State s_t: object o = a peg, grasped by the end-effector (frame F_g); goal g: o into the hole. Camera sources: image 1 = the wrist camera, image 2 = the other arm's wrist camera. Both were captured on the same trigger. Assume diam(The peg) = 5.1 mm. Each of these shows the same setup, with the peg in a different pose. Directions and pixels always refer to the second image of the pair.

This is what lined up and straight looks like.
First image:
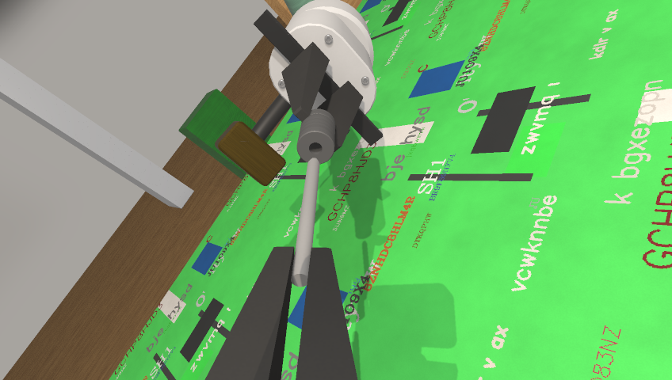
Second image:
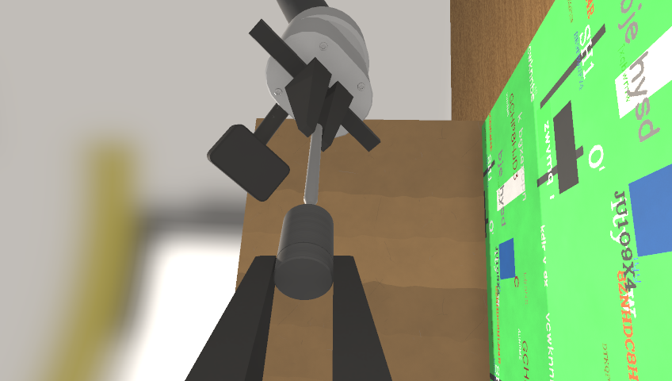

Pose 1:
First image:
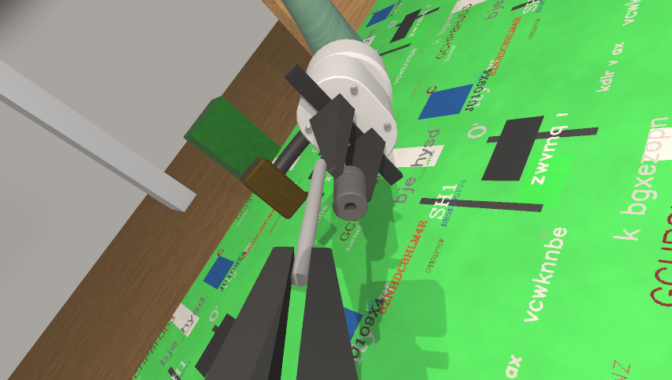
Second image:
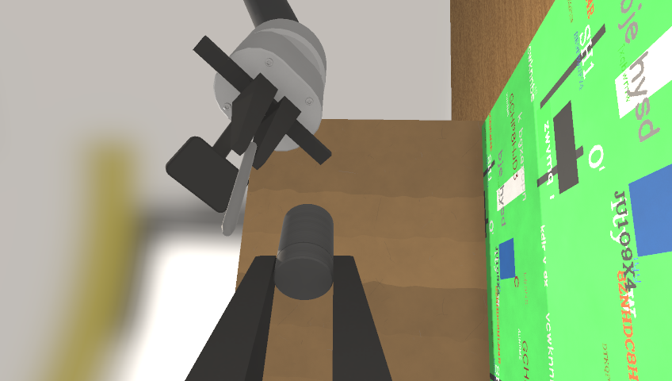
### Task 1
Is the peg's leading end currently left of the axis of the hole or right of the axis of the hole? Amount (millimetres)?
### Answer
left, 27 mm
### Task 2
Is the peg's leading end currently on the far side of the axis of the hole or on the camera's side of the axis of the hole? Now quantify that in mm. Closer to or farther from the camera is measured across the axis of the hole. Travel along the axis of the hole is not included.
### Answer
far side, 19 mm
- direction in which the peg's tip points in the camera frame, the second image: [0.04, 0.56, -0.83]
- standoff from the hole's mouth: 9 mm
